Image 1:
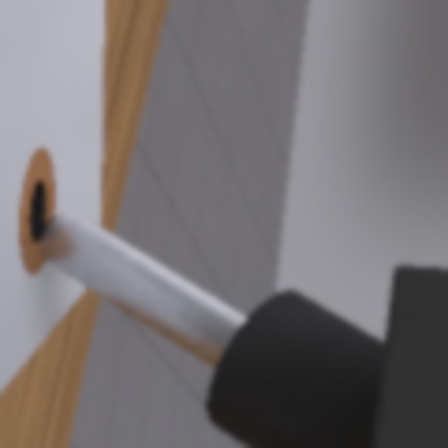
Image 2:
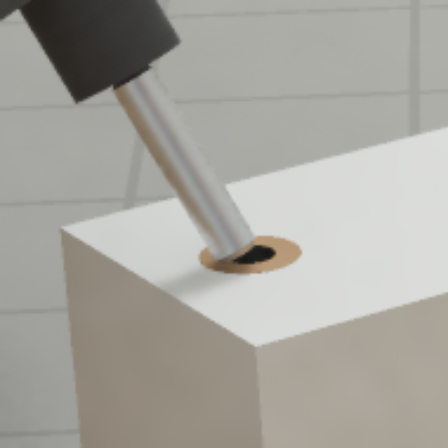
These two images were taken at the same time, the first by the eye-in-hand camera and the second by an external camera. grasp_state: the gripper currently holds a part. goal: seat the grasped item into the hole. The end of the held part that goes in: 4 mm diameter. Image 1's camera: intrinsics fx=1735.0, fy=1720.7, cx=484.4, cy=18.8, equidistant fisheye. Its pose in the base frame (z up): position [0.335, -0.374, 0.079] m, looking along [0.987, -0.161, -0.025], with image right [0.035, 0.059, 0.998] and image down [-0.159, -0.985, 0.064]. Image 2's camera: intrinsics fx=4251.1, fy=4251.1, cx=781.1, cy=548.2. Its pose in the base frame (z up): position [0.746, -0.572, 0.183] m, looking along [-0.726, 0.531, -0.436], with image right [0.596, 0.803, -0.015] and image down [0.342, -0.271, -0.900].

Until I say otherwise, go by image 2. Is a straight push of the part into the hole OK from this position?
Not yet. Tilt the part's back end 27° right and 15° closer to the camera, pivoting on its tip. Shift the part 1 mm right and 2 mm farther from the camera. Then push it straight in.
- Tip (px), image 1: (54, 231)
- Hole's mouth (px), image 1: (37, 211)
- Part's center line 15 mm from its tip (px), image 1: (221, 337)
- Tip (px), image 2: (239, 254)
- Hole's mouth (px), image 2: (250, 254)
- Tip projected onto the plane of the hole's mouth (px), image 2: (239, 263)
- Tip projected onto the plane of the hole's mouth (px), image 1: (42, 230)

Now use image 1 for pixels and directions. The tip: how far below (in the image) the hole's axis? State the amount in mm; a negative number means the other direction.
1

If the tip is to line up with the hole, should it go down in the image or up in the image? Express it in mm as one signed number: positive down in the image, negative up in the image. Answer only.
-1
